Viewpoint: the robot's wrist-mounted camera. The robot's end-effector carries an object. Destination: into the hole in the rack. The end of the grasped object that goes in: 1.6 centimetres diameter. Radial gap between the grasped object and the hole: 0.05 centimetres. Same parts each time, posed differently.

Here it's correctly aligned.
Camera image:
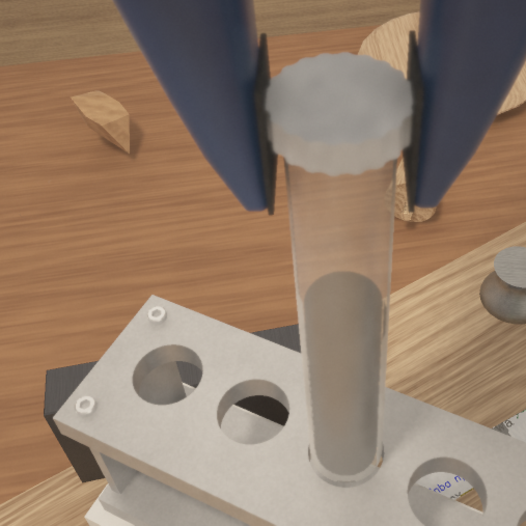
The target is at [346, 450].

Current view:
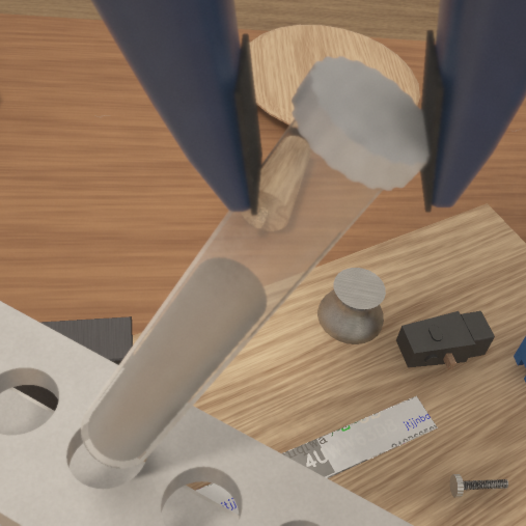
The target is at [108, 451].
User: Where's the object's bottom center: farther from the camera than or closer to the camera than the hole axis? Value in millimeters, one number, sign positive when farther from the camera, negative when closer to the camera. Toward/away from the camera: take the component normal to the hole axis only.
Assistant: -0.7

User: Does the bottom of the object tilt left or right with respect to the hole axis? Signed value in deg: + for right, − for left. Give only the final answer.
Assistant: -20.7
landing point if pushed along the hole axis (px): [118, 452]
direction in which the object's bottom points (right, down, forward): [-0.52, 0.61, 0.59]

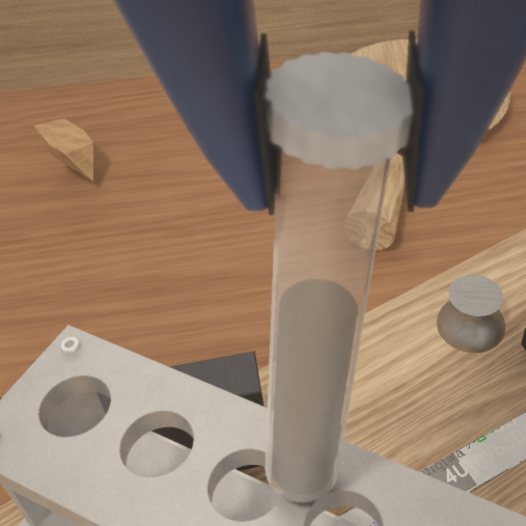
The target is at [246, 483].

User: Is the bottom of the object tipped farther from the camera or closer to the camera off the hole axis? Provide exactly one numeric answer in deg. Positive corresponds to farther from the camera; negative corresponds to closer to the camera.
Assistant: -0.2

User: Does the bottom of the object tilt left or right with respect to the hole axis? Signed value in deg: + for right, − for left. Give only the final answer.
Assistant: -5.9
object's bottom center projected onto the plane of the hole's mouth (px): [302, 479]
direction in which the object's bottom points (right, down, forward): [-0.09, 0.73, 0.67]

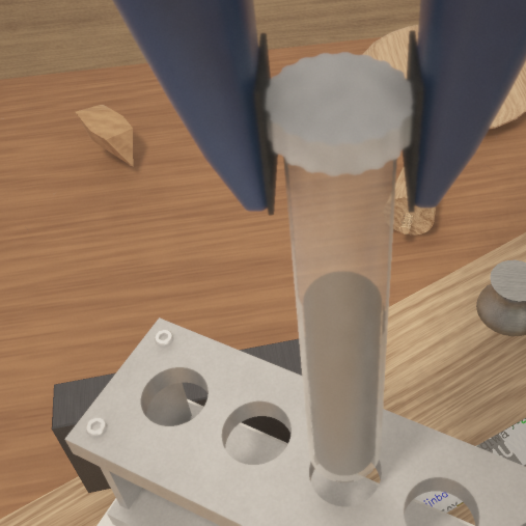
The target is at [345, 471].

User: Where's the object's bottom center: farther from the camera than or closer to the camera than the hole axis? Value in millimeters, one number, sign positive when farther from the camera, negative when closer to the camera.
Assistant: -0.5

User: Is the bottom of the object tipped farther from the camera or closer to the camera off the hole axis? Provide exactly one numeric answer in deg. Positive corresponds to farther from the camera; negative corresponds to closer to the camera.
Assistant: 0.0

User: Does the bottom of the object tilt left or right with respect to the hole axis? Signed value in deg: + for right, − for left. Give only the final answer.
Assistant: -0.2
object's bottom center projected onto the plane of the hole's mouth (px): [345, 473]
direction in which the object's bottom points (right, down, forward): [0.01, 0.70, 0.72]

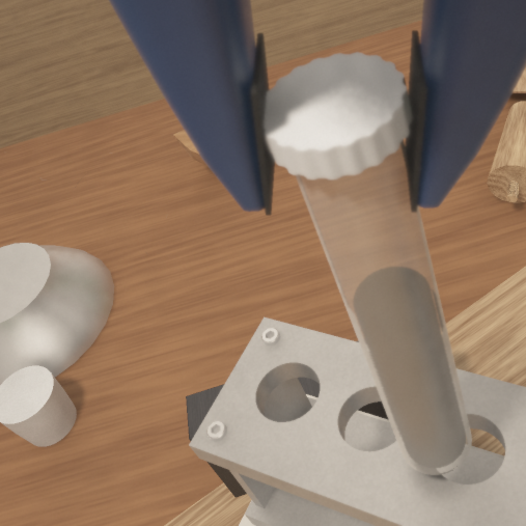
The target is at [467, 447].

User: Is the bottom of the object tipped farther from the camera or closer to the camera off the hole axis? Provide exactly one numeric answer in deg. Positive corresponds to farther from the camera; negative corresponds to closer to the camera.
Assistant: 0.0

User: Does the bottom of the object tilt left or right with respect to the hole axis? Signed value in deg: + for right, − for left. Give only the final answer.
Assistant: 0.0
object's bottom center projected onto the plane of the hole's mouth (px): [439, 453]
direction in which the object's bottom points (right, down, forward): [0.23, 0.67, 0.70]
